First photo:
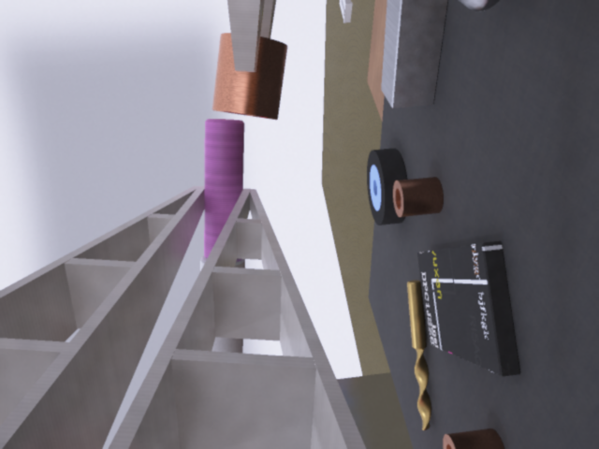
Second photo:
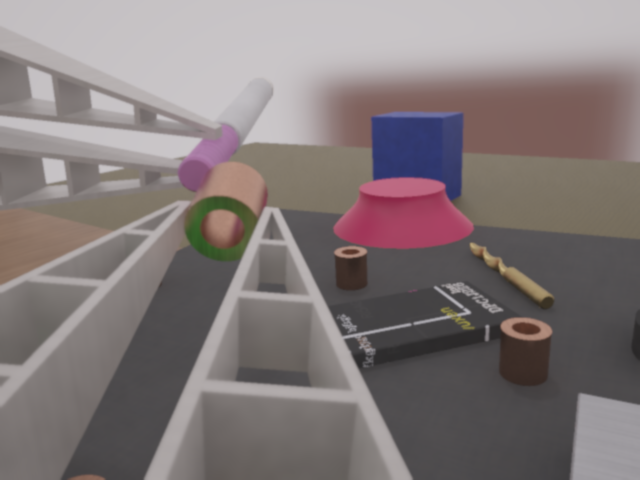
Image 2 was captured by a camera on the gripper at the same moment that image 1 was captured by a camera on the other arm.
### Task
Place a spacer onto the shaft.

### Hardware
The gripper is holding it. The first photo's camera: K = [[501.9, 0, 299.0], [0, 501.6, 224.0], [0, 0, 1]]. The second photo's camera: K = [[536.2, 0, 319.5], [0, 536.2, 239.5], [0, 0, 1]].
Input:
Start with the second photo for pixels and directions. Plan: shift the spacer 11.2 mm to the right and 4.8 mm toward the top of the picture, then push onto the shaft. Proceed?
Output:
Not yet. That move goes the wrong way. Tilt the spacer's rear end 6 degrees toward the top of the picture, pivoting on its leading end. Move the spacer 11.2 mm to the left and 4.8 mm toward the top of the picture. Then guide it straight on.
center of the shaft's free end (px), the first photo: [224, 119]
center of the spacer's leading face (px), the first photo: [245, 115]
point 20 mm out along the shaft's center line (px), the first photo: [225, 44]
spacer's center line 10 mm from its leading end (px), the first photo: [249, 81]
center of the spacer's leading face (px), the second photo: [234, 192]
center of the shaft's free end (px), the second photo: [195, 175]
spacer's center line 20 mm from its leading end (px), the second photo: [223, 226]
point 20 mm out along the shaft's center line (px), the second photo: [176, 200]
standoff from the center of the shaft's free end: 1.2 mm
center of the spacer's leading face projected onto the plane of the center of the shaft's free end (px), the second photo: [234, 191]
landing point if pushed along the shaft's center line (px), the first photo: [245, 119]
